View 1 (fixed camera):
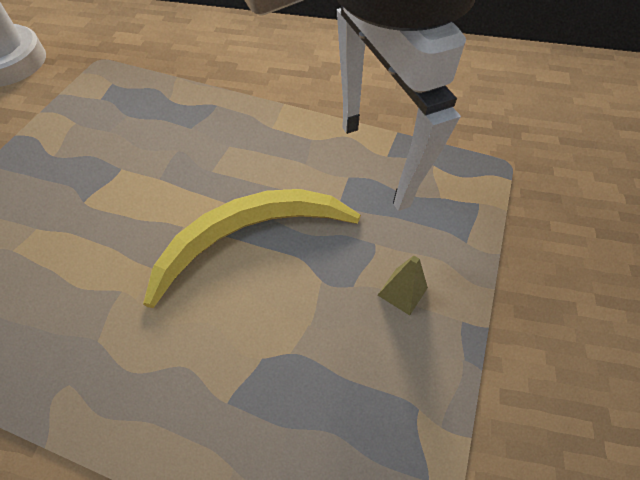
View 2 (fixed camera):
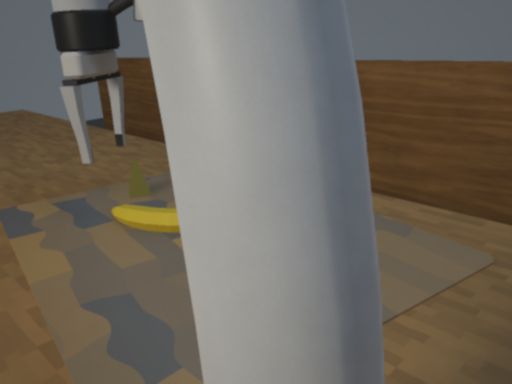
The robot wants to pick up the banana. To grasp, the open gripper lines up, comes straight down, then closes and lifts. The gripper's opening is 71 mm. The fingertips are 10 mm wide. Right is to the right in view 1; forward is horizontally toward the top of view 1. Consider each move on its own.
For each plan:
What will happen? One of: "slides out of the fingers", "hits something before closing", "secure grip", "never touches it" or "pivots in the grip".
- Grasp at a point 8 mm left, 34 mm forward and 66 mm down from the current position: never touches it
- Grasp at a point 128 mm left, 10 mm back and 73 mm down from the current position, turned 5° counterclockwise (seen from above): secure grip
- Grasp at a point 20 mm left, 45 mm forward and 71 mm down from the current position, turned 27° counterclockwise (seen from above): never touches it
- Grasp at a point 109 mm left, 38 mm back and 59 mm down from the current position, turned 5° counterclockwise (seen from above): hits something before closing
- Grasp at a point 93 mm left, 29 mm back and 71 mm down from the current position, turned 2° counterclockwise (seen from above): hits something before closing
